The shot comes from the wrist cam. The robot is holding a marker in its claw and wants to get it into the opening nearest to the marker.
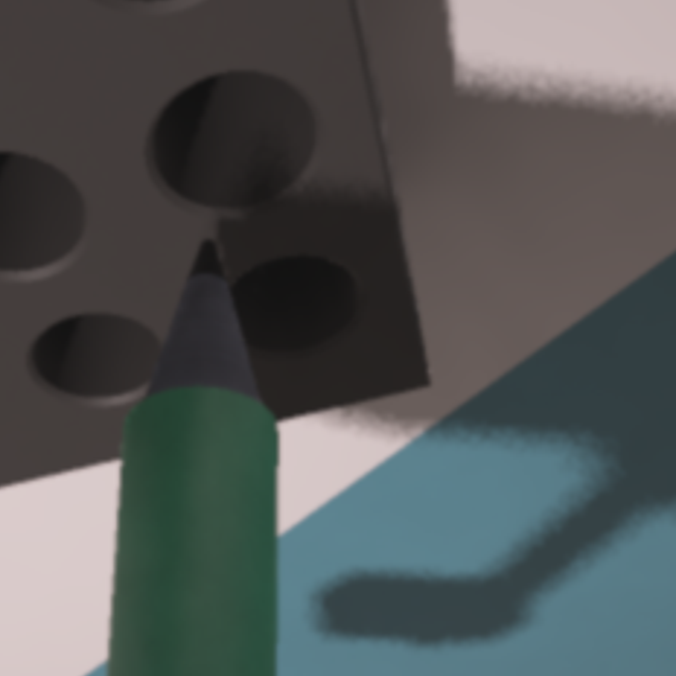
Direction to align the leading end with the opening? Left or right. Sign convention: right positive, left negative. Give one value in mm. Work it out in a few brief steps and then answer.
Leading end at (207, 244), opening at (234, 150)
Gap along the axis ≈ 5.1 mm
Pushed straight in, it lands at (205, 209)
Its miss has a component of 34.3 px left
Scale that way ≈ 9.22 px/mm
Offset = 34.3 / 9.22 = 3.7 mm
Final answer: 3.7
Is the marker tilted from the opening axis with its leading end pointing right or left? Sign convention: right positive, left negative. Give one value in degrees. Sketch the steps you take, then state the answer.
Leading end at (207, 244)
30 mm back along its center line: (198, 480)
If it were straight, that would be at (225, 475)
The difference has a component of 27.4 px left
At about 9.98 px/mm, that's 27.4 / 9.98 = 2.7 mm
Its back end leans asin(2.7 / 30) = 5° that way, so its leading end points right
Final answer: 5
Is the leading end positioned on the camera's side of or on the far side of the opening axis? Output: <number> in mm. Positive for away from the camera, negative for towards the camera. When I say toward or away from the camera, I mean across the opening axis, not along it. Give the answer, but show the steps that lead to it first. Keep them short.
Leading end at (207, 244), opening at (234, 150)
Gap along the axis ≈ 5.1 mm
Pushed straight in, it lands at (205, 209)
Its miss has a component of 55.6 px away from the camera
Scale that way ≈ 7.31 px/mm
Offset = 55.6 / 7.31 = 7.6 mm
Final answer: 7.6
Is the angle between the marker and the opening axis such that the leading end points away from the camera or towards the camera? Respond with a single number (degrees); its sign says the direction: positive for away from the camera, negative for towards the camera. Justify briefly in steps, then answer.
If it were straight, the marker would be seen about 46° from end-on
It's seen about 47° from end-on
Its back end leans 47 - 46 = 1° away from the camera, so its leading end points towards the camera
Final answer: -1
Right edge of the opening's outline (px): (317, 139)
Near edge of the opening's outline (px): (229, 77)
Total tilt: 5°
